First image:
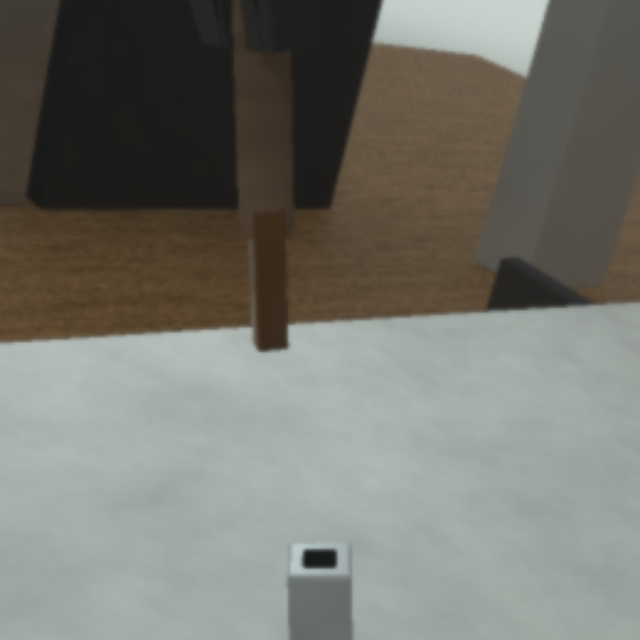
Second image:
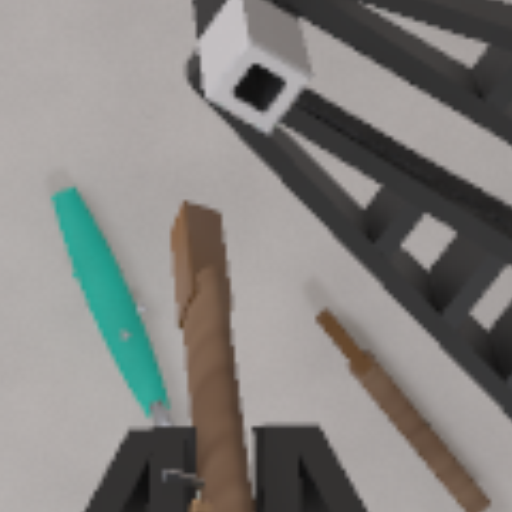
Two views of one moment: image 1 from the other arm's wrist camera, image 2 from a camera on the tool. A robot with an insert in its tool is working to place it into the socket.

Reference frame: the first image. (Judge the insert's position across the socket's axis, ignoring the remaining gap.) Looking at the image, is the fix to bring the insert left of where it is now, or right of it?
The fix is to bring it right.
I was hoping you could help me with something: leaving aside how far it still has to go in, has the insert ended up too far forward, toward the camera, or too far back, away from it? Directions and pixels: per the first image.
back
